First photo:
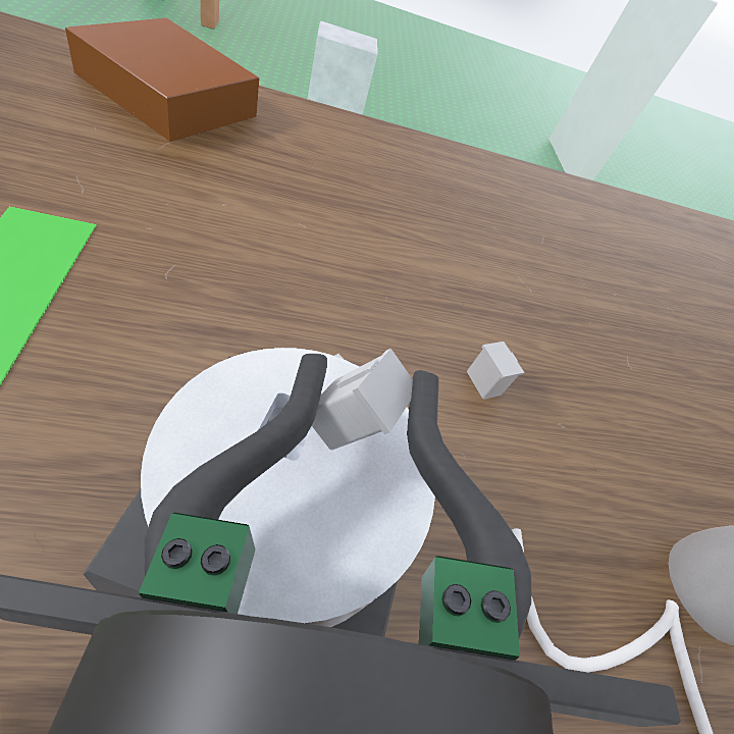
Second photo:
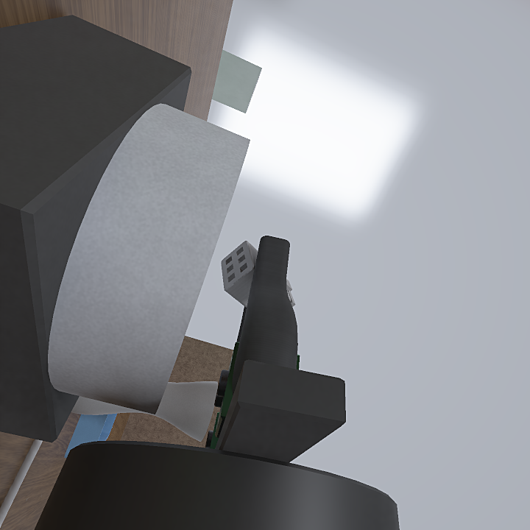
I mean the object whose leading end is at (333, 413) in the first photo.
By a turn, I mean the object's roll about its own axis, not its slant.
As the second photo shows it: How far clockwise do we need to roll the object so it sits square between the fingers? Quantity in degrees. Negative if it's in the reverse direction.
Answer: 26

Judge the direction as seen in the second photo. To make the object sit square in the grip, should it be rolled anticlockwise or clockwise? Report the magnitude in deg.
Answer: 26 degrees clockwise
